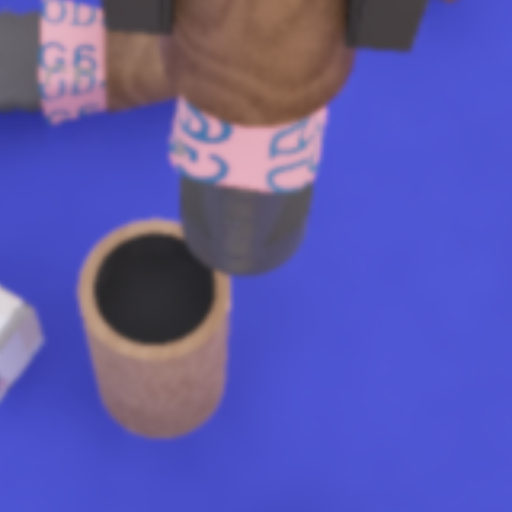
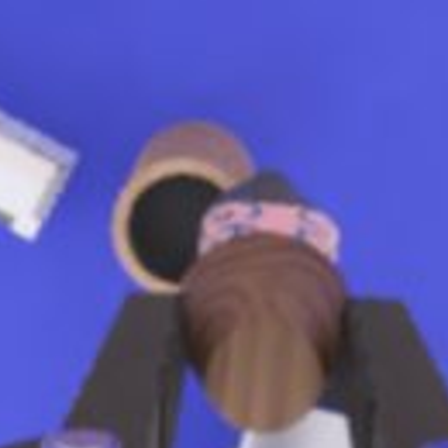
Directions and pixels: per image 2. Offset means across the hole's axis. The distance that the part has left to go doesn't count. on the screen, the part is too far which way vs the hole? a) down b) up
b
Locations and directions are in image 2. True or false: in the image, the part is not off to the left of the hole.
True
